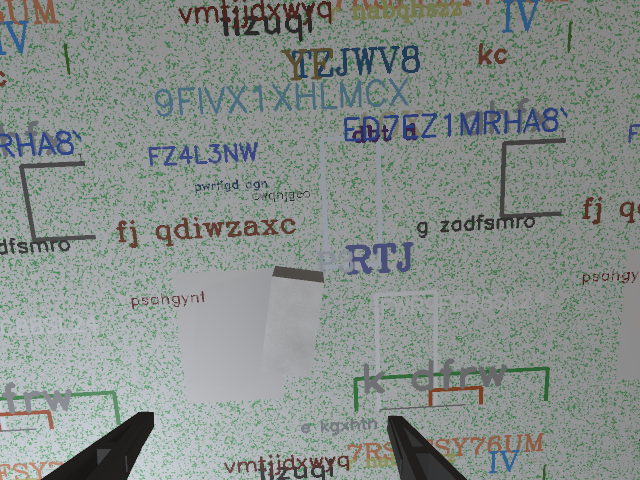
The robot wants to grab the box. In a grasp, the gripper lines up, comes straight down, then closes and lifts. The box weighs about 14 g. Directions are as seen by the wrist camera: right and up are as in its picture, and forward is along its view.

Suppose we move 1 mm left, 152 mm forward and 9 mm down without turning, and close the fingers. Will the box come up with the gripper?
Yes

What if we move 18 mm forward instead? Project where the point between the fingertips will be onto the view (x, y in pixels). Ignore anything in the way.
(277, 400)

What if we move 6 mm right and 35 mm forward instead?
(295, 385)

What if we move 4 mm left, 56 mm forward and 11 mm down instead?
(276, 392)
